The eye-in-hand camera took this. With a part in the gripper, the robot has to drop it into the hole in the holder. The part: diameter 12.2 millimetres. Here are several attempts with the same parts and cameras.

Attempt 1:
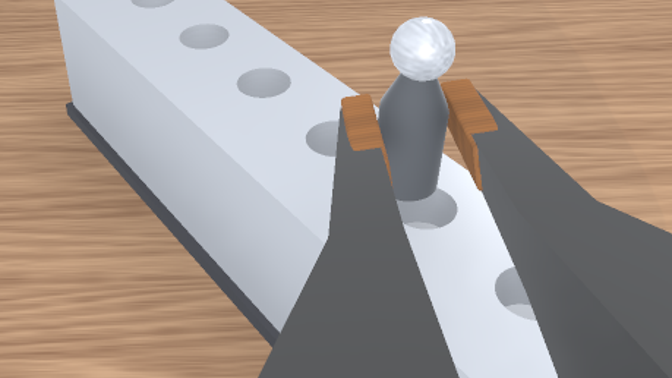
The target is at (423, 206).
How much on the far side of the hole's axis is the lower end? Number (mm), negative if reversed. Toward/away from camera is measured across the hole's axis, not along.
-2.3
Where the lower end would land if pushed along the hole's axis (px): (402, 212)
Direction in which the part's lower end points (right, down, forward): [-0.02, 0.85, 0.52]

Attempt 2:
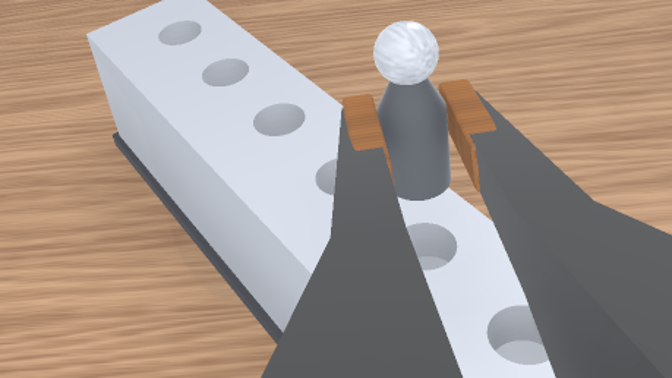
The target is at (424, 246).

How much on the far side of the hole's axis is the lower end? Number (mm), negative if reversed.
-0.3
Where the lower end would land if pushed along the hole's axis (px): (424, 246)
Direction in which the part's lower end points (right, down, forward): [0.18, 0.82, 0.55]

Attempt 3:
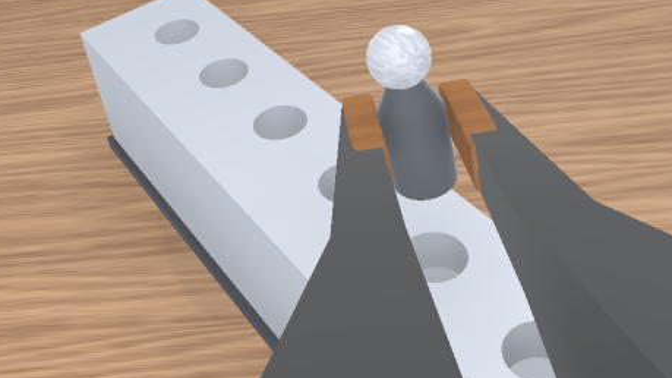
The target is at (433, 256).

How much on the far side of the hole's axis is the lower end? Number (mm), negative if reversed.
8.3
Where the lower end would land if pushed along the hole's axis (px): (429, 224)
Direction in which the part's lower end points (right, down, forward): [0.26, 0.78, 0.56]

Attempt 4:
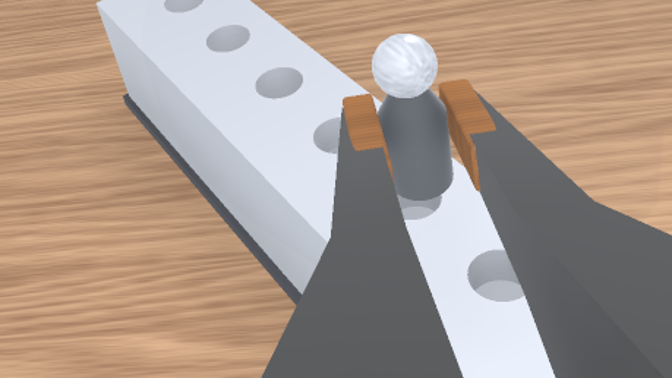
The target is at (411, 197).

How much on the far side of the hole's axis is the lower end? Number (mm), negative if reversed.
-16.7
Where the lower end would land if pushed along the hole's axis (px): (430, 257)
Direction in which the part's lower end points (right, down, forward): [0.22, 0.73, 0.65]

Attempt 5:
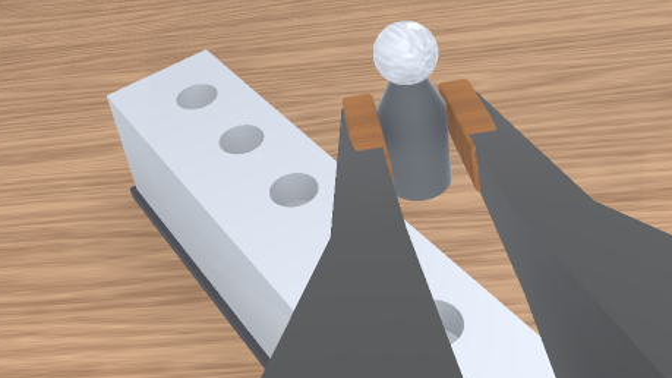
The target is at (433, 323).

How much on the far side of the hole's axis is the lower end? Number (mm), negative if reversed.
0.0
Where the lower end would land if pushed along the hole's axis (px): (432, 323)
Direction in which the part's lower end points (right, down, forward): [0.18, 0.82, 0.55]
